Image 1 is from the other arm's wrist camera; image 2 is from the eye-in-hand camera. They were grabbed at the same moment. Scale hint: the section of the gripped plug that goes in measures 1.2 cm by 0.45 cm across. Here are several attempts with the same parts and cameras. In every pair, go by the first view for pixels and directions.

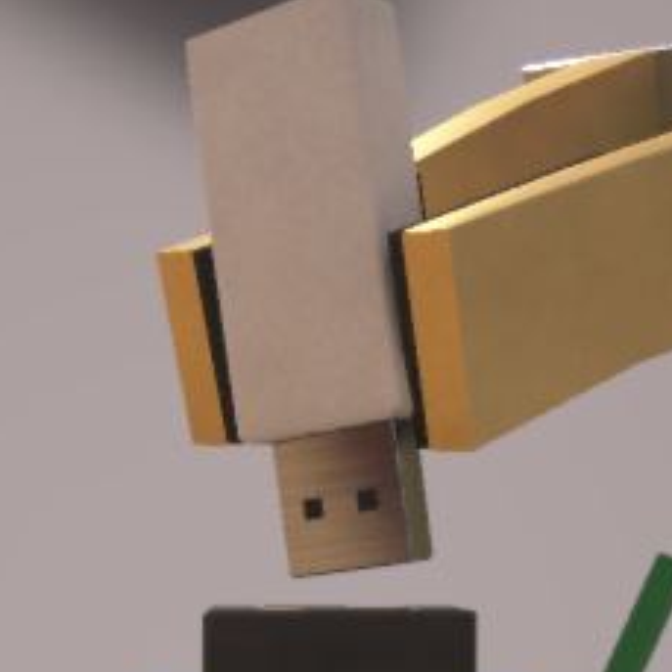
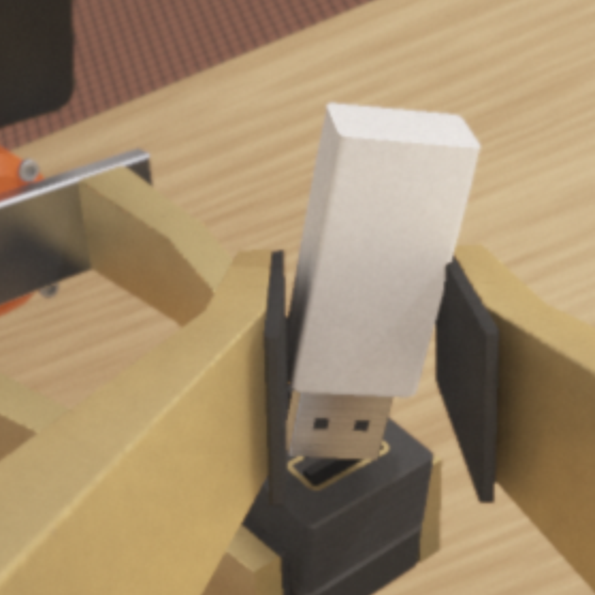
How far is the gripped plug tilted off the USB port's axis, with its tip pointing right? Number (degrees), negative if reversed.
8.2
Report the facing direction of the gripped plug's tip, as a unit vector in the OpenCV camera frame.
[0.14, 0.99, 0.09]

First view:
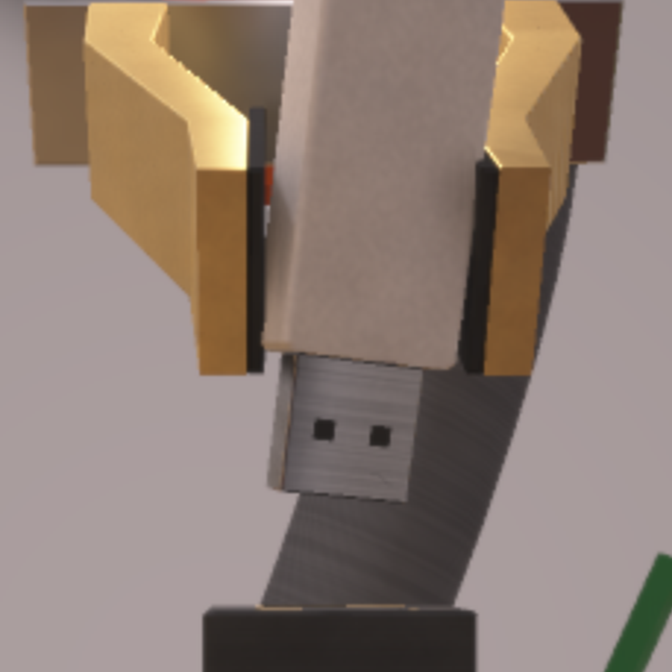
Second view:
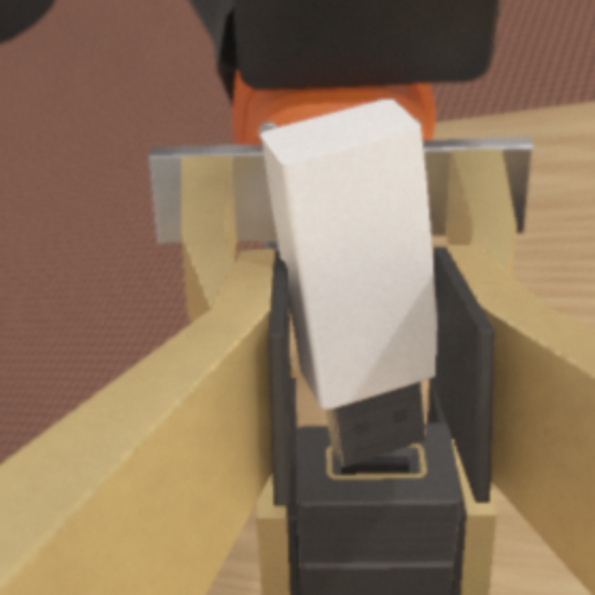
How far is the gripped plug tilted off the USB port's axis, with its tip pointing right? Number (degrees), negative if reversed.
-6.7
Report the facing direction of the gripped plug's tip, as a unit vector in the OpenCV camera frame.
[-0.11, 0.97, 0.19]
